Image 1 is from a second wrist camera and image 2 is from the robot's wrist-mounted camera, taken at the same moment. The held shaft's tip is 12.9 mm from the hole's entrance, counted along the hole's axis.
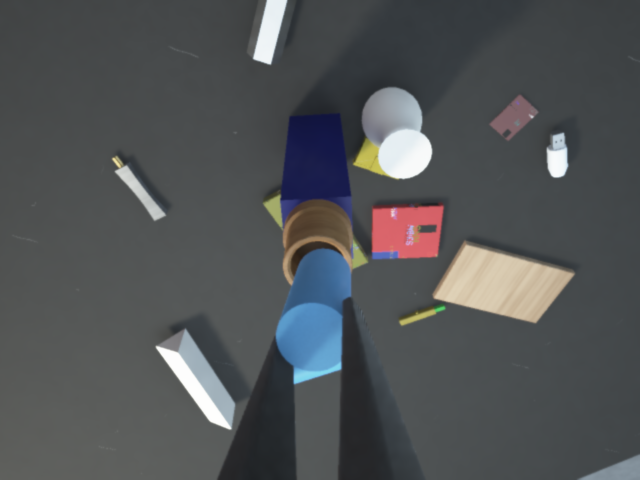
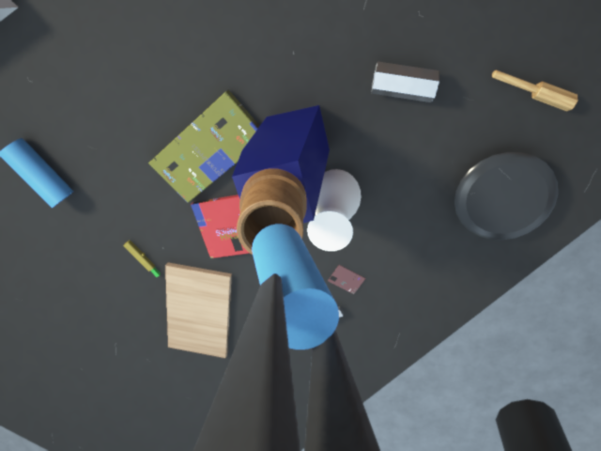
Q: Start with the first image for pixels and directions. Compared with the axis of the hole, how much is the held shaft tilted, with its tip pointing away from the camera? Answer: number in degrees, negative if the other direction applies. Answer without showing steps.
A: 12

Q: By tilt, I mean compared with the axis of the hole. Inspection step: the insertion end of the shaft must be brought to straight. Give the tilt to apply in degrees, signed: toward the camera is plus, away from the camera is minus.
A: 12°

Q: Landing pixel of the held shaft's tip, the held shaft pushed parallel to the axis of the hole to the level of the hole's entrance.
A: (323, 259)

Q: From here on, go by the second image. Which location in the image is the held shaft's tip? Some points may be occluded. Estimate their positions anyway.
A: (277, 248)

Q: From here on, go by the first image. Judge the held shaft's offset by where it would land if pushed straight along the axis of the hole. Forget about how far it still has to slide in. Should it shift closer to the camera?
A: No

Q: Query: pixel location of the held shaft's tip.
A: (323, 274)

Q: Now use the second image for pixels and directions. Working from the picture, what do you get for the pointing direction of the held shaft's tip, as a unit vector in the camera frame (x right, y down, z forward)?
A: [-0.19, -0.34, 0.92]

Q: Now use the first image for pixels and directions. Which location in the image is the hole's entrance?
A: (317, 267)

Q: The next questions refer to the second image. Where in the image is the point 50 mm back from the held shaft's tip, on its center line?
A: (299, 303)

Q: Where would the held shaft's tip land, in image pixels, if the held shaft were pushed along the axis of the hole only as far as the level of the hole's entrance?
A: (278, 234)

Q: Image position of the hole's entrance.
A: (270, 231)

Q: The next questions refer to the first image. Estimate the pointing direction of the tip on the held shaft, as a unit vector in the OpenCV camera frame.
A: [0.07, -0.24, 0.97]

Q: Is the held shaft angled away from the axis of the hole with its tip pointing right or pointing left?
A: right

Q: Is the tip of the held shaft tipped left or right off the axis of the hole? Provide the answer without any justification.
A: right

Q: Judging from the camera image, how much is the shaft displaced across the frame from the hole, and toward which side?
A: 2.7 mm toward the right

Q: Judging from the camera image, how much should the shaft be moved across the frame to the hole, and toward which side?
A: 2.7 mm toward the left

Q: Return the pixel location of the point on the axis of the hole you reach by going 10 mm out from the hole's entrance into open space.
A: (317, 278)

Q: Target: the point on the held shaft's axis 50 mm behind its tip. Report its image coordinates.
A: (315, 323)

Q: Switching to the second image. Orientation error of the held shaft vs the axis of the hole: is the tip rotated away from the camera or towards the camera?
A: away

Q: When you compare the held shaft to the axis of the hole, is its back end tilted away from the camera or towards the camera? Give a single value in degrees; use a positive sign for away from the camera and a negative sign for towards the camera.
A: -7
